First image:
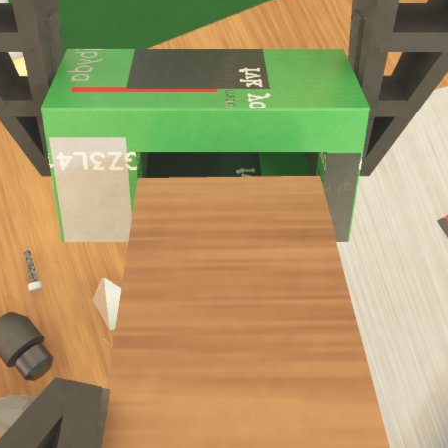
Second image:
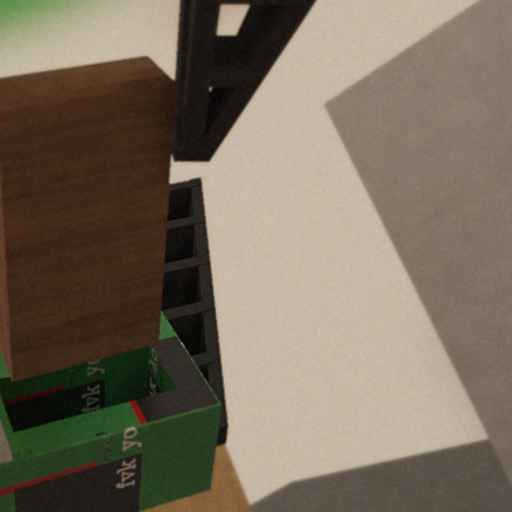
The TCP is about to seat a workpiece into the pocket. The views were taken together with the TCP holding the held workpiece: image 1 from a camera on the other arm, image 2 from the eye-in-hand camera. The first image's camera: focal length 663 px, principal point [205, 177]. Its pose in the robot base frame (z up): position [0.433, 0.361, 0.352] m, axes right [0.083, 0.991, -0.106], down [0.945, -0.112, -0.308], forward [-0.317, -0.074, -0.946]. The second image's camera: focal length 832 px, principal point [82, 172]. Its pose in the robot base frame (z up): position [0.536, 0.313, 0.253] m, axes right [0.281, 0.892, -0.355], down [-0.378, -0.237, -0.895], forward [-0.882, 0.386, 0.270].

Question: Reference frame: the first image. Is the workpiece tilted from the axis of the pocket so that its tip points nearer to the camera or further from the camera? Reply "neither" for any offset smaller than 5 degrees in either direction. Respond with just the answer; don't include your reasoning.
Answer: neither
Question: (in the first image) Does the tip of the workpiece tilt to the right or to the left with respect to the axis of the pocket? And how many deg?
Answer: 0 degrees
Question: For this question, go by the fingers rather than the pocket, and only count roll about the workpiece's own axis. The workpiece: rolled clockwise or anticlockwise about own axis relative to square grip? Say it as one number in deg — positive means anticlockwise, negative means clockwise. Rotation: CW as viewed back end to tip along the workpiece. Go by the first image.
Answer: 20
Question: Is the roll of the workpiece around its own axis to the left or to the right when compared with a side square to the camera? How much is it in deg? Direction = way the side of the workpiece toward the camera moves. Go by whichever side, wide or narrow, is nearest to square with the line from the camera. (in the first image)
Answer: right, 3 degrees
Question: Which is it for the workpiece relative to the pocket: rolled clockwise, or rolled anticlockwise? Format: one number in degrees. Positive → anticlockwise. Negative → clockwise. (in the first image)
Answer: 1
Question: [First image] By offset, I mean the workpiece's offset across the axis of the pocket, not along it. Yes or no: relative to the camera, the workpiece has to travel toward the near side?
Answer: No
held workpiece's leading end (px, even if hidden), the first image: [228, 198]
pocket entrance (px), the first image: [230, 185]
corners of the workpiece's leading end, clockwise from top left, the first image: [146, 180], [311, 177], [307, 216], [149, 218]
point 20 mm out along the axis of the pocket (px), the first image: [235, 276]
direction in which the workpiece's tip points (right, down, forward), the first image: [0.00, -0.55, 0.83]
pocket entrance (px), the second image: [85, 384]
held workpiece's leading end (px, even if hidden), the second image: [78, 348]
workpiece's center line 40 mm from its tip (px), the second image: [78, 130]
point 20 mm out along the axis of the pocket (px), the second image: [86, 288]
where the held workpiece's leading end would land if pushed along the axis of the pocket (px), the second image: [78, 376]
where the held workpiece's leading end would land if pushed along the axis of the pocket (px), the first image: [227, 174]
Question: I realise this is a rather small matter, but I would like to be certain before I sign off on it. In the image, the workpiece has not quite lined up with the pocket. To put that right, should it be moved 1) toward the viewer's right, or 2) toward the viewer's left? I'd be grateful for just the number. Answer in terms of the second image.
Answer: 1
